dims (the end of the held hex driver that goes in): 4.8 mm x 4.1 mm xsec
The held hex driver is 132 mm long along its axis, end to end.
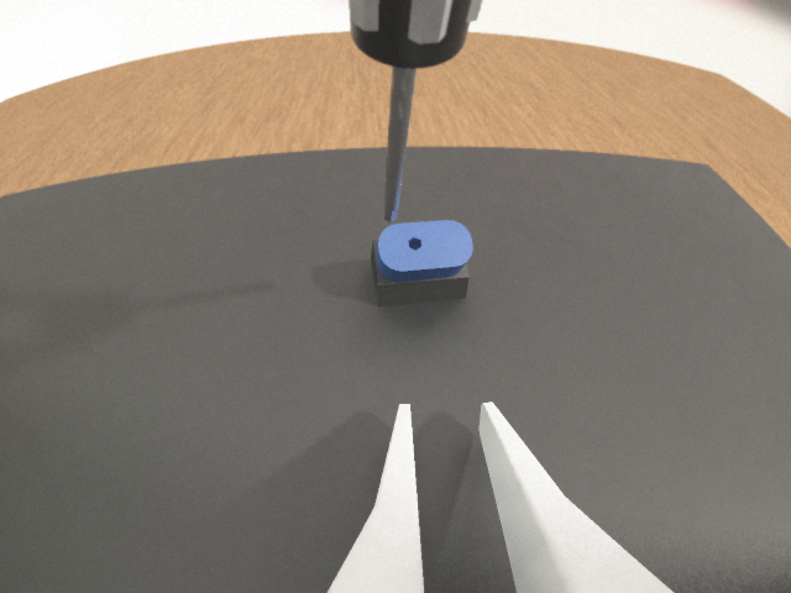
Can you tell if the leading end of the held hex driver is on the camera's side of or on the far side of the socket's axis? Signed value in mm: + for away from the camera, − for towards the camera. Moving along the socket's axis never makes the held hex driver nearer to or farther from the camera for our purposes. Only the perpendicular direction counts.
-4.1
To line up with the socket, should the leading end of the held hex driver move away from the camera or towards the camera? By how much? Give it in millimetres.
away, 4.1 mm
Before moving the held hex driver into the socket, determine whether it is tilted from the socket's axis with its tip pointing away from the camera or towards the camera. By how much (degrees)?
away, 3 deg
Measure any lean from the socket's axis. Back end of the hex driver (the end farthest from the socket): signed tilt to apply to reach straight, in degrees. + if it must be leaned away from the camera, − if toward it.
3°
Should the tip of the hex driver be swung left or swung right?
It should be swung left.
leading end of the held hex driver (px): (390, 216)
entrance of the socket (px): (415, 243)
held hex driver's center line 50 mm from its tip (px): (397, 137)
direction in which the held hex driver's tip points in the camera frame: [-0.05, 0.21, 0.98]
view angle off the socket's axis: 22 deg
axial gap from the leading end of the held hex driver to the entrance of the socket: 28.0 mm
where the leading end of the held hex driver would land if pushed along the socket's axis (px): (385, 245)
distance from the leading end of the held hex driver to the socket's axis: 12.1 mm
